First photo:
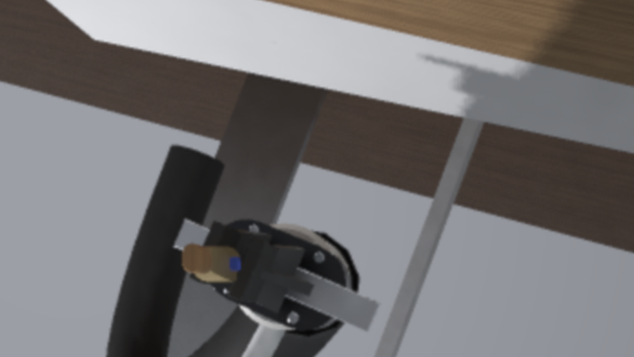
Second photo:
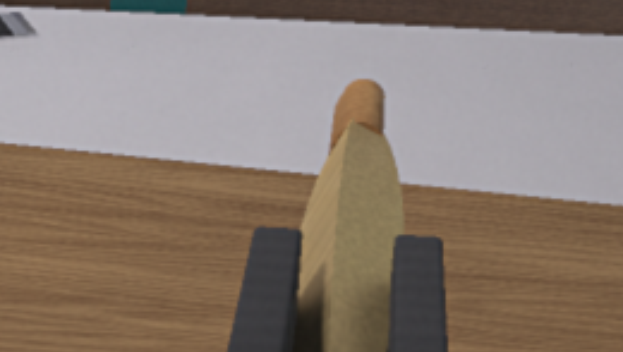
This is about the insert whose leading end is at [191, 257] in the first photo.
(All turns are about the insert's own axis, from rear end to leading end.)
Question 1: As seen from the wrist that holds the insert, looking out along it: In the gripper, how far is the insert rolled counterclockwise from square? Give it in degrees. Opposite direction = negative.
-25

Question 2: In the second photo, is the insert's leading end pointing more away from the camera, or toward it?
away

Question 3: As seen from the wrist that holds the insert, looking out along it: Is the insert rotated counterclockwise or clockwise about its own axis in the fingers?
clockwise

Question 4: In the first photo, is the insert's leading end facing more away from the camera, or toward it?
toward
